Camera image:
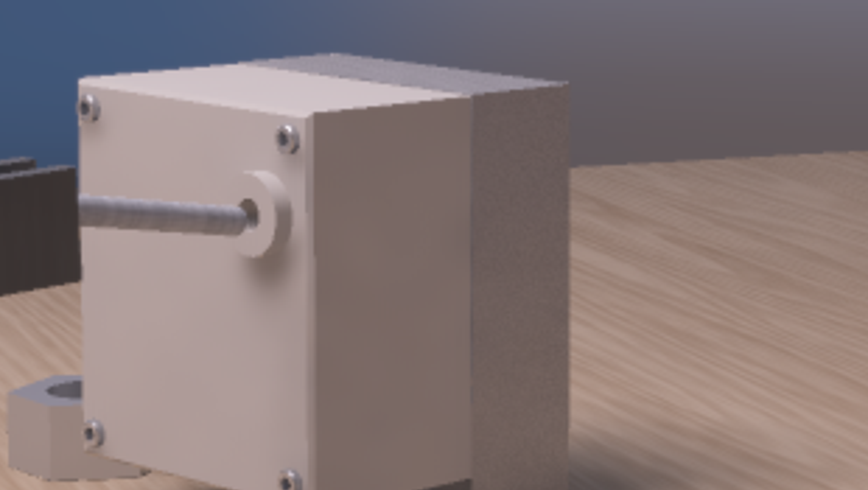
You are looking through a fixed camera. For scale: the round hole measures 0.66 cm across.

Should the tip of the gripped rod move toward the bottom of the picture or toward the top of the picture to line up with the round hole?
up
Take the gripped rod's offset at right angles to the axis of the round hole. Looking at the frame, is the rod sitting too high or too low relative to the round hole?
Too low
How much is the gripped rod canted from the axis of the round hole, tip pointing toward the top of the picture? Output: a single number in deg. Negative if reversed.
-8
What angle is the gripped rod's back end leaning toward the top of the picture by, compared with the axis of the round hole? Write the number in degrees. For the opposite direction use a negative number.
8
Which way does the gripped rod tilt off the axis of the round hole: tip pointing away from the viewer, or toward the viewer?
away
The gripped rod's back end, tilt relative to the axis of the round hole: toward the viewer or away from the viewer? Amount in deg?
13° toward
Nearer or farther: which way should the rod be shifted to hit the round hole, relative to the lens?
Farther
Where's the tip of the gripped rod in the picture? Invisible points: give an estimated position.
(235, 221)
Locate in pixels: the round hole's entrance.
(248, 214)
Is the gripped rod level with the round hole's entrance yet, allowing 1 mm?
no
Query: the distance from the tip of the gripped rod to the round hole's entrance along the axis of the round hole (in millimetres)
10.8
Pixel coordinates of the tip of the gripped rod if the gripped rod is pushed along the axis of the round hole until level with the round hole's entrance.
(281, 215)
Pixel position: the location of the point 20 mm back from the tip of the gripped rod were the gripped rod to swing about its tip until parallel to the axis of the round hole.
(145, 234)
